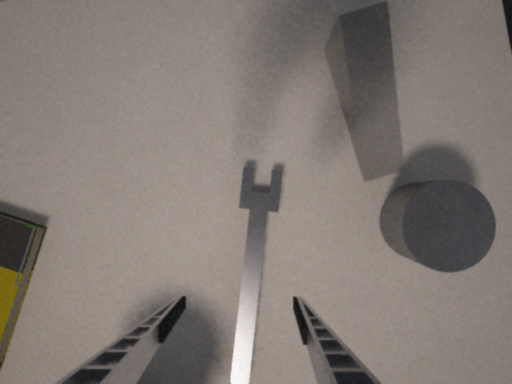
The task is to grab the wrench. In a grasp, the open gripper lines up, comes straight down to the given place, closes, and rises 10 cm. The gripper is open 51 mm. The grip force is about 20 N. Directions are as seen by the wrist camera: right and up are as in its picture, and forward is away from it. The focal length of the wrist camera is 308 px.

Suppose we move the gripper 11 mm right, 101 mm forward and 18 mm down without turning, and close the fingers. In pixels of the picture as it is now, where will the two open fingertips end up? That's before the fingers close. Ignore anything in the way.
(227, 278) and (290, 279)

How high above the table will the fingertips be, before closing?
2 mm

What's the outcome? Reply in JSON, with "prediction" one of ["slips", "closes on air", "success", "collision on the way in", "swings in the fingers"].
{"prediction": "success"}

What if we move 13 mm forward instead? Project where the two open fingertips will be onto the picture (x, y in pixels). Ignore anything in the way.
(191, 292) and (289, 293)

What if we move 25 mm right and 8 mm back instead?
(236, 307) and (349, 308)

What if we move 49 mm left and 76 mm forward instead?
(141, 264) and (211, 264)

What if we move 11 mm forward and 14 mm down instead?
(190, 320) and (290, 321)
